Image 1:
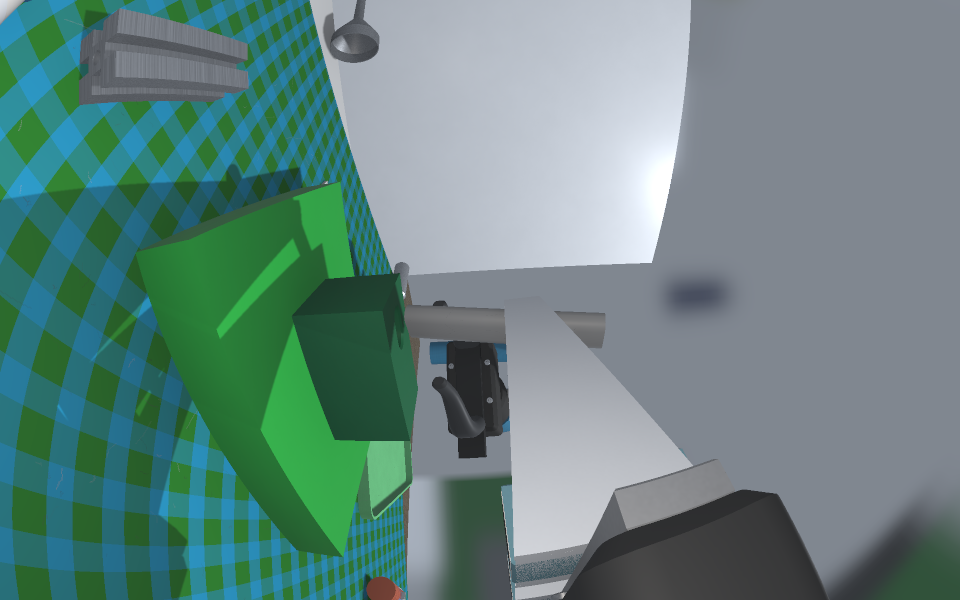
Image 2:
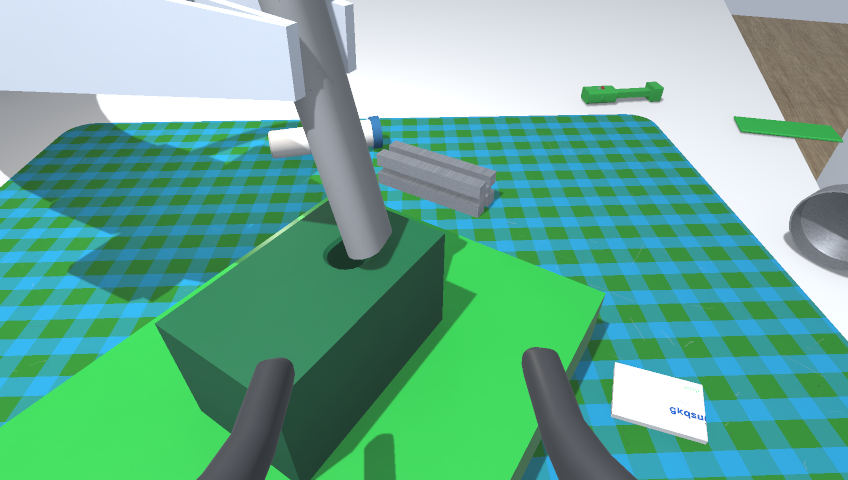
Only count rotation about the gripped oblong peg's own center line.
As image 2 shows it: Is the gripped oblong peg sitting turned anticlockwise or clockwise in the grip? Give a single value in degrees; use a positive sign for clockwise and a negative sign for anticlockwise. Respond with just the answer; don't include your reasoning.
-9
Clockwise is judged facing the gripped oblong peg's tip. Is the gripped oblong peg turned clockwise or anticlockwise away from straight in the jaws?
Clockwise
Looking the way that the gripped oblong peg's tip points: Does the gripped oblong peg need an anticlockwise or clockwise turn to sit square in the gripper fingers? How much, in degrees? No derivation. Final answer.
Clockwise, 9 deg
